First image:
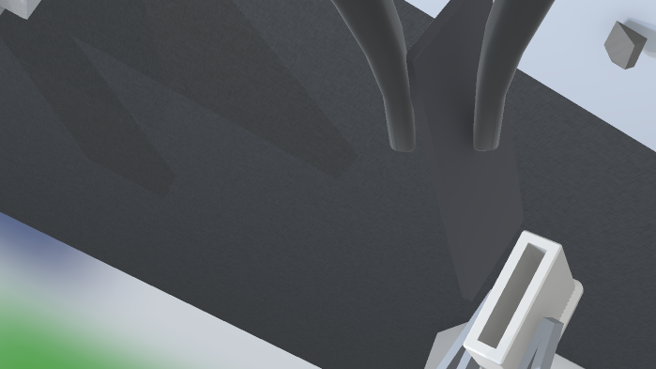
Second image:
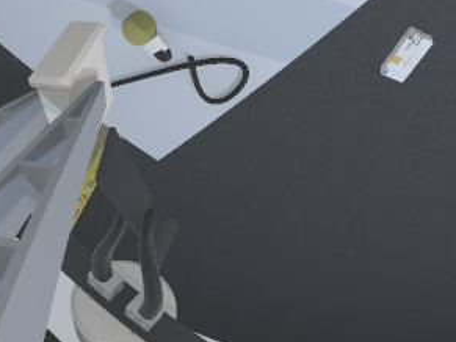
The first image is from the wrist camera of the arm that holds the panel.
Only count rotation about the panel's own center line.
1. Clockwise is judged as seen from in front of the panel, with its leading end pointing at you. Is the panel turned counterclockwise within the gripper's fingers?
Yes
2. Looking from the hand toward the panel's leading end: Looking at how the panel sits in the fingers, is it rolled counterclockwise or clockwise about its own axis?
Clockwise
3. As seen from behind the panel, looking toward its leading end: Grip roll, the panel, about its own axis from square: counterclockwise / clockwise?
Clockwise
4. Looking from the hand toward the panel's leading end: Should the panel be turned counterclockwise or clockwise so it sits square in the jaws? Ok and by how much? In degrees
Counterclockwise, 31 degrees
